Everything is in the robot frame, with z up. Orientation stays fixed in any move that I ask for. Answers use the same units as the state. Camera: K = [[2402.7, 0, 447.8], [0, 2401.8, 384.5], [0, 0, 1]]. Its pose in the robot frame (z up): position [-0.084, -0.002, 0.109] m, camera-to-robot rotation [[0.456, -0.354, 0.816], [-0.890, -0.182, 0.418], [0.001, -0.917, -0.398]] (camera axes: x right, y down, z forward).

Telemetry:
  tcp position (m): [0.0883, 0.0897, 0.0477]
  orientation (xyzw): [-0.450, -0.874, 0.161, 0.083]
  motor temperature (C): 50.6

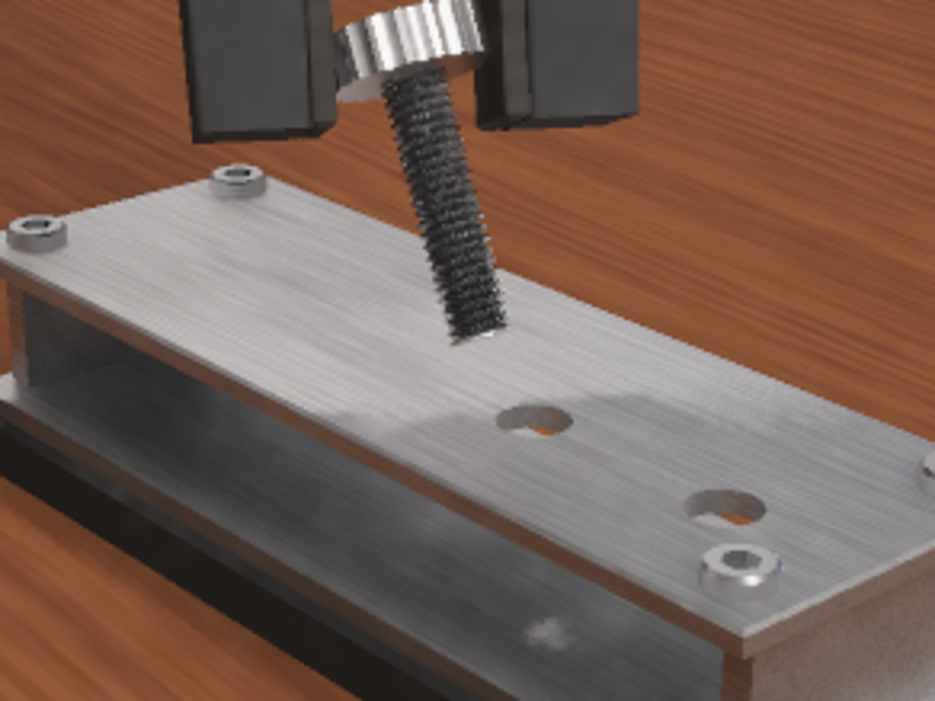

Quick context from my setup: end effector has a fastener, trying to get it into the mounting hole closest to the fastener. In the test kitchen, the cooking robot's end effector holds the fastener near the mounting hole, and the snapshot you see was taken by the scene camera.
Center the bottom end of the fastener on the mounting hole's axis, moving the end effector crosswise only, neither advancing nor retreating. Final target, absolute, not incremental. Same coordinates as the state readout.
[0.0914, 0.0862, 0.0477]
